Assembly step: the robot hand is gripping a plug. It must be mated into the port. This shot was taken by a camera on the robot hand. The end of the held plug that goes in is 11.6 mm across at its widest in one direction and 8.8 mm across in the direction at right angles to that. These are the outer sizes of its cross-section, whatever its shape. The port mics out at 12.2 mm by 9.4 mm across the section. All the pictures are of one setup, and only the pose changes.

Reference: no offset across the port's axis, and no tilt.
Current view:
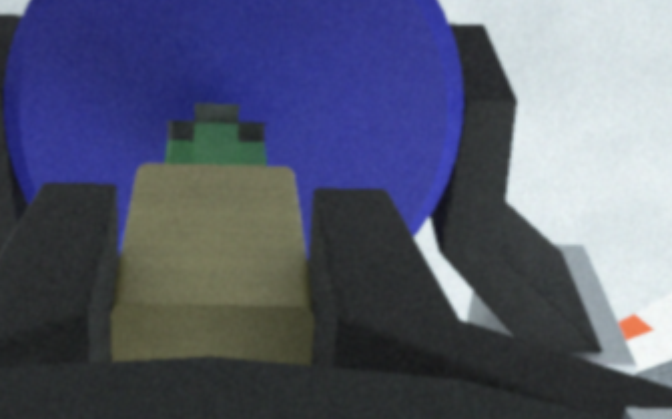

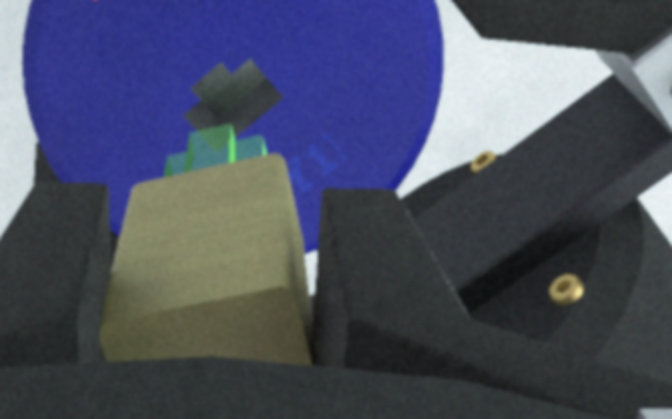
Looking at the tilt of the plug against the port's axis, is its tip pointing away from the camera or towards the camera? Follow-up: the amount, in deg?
Away, 0.7°

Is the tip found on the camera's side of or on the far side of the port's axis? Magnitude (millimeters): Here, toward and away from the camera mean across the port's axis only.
Far side, 1 mm

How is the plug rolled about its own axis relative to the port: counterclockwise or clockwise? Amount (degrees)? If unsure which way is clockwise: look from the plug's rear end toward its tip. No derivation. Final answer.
Clockwise, 27.1°

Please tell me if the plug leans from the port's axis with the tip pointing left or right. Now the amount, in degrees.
Right, 0.9°
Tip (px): (221, 170)
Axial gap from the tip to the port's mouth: 21 mm

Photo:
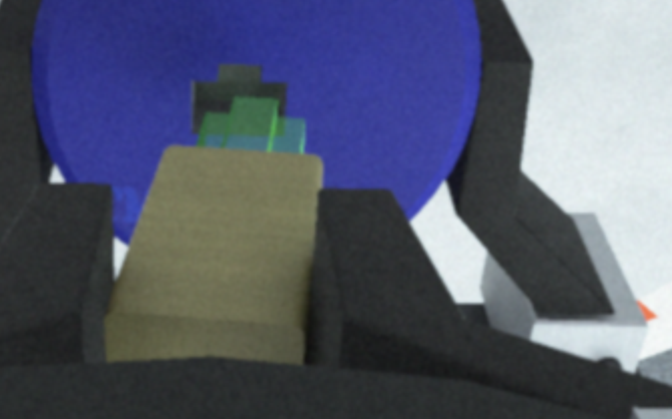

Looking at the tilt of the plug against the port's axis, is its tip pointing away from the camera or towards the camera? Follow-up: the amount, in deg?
Towards, 5.0°

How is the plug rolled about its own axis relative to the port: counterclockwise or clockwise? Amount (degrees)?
0.0°

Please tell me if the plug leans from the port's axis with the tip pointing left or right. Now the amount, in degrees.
Right, 6.9°
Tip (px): (254, 140)
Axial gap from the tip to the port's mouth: 12 mm

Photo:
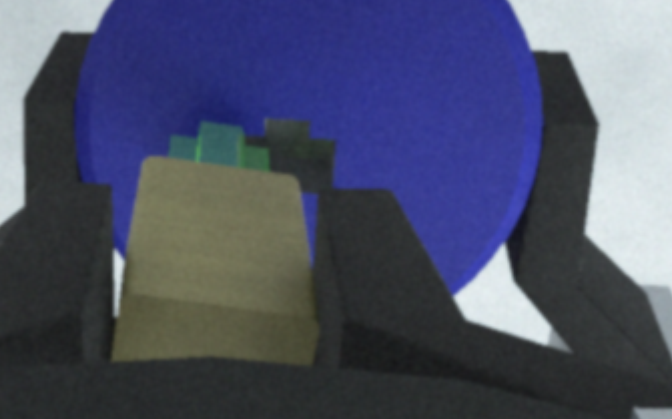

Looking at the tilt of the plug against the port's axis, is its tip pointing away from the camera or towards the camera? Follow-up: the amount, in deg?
Towards, 2.1°

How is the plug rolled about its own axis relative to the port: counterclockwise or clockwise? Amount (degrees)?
Clockwise, 7.3°

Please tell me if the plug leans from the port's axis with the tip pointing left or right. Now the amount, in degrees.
Left, 5.3°
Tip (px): (215, 166)
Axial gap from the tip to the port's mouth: 5 mm

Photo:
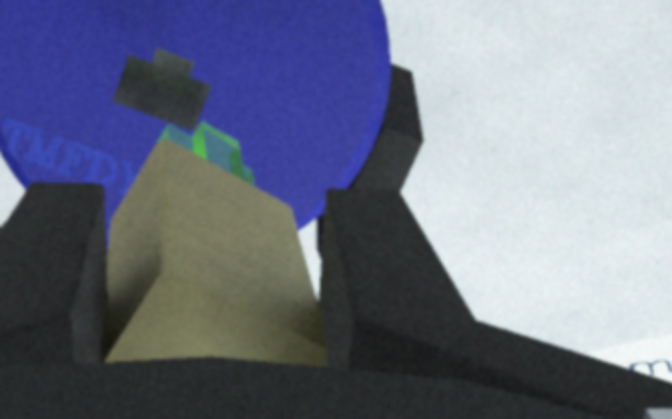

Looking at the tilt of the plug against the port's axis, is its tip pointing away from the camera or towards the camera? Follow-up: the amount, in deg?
Away, 0.7°

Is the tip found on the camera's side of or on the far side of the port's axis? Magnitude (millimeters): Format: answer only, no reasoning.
Far side, 1 mm

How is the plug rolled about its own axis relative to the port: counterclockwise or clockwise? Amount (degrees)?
Clockwise, 9.8°

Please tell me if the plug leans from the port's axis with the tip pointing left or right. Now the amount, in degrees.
Left, 3.1°
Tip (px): (196, 168)
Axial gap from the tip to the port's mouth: 23 mm
